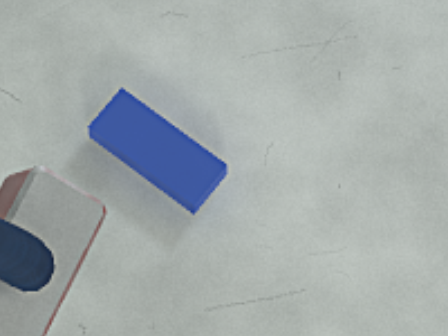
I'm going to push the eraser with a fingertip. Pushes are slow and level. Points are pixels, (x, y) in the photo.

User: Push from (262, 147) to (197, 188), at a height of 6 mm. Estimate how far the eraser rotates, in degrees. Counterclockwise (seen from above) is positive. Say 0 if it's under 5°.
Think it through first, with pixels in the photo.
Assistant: In the photo, it goes mostly left.
The center of mass is at (157, 150).
The push's line passes below the center of mass.
Pushing left, below the center of mass, turns it clockwise.
Answer: -26
